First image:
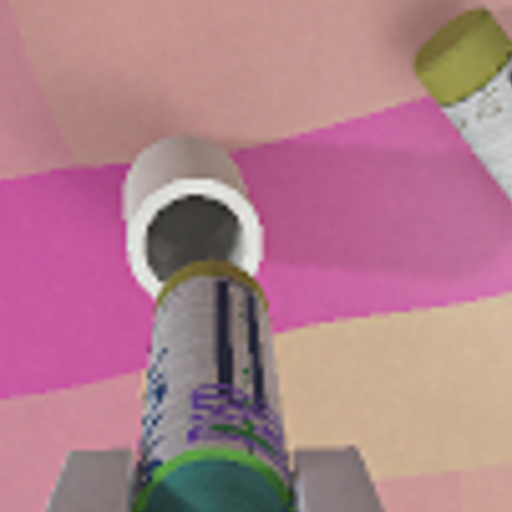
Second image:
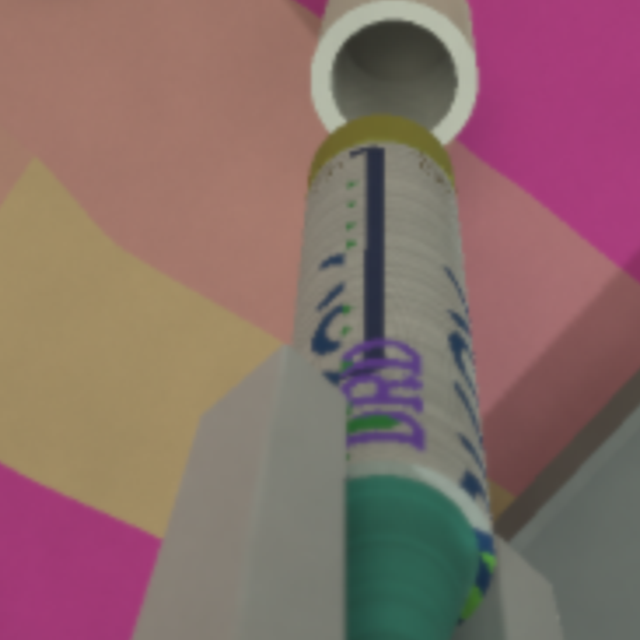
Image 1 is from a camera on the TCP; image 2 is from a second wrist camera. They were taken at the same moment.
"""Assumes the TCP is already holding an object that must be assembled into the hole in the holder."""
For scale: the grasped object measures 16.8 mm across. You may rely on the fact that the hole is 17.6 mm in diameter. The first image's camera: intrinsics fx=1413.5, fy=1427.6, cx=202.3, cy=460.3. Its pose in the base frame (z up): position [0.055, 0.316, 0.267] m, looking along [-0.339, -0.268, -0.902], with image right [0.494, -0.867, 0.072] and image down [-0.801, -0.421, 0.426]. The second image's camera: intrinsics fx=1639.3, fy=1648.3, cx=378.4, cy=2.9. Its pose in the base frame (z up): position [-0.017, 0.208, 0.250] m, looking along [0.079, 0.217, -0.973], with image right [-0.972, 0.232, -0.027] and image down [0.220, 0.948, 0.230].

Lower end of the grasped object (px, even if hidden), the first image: (211, 313)
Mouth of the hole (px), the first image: (195, 245)
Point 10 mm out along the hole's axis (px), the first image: (199, 263)
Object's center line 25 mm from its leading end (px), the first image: (212, 372)
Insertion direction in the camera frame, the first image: [-0.07, -0.43, 0.90]
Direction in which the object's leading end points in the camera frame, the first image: [0.00, -0.40, 0.92]
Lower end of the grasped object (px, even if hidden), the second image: (381, 179)
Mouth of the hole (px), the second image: (393, 81)
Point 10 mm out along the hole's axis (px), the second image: (392, 102)
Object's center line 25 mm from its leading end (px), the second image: (381, 280)
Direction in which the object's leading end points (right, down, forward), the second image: [0.00, -0.30, 0.95]
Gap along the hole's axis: 37.8 mm
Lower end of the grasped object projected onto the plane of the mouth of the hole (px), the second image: (388, 87)
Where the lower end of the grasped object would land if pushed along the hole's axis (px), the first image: (194, 239)
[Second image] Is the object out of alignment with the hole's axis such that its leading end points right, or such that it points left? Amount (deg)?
2° left
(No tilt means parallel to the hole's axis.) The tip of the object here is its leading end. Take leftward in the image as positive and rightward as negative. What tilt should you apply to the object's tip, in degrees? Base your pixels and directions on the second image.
-2°
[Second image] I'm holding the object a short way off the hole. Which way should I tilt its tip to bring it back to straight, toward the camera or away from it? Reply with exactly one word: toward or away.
away
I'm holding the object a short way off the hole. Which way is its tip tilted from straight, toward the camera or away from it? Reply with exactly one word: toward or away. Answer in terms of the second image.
toward
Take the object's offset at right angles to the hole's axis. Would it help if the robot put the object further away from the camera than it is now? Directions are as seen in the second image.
No
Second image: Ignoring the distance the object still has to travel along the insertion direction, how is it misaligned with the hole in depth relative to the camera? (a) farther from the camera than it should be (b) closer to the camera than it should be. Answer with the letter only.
a
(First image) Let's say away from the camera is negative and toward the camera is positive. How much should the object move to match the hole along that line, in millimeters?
-1.1 mm
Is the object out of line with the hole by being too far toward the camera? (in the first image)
Yes
